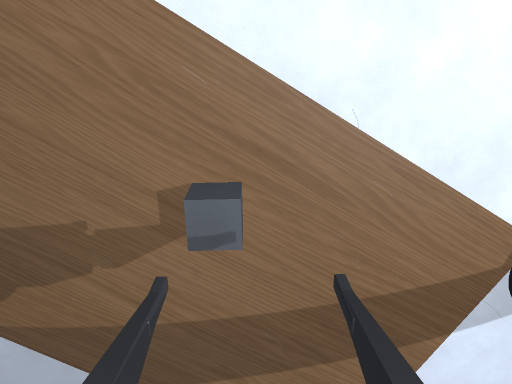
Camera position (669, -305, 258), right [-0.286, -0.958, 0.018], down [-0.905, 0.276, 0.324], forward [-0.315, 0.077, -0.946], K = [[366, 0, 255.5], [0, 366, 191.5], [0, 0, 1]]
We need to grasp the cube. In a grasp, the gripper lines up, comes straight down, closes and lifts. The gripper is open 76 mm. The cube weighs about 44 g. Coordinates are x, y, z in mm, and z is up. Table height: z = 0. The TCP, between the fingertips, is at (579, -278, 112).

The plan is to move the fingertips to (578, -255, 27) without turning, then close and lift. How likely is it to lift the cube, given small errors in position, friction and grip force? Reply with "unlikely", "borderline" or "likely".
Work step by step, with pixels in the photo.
Open fingertips: (163, 223) and (274, 221)
Their height above the table: 27 mm
Way in: clear.
The fingers overlap it by 10 mm from their tips.
Width at the pads: 36 mm
Once gripped, the pads press on it head-on.
Weight: about 44 g
Center of mass: (216, 214), 2 mm horizontally from the middle of where it's gripped
The pads can hold that.
Answer: likely
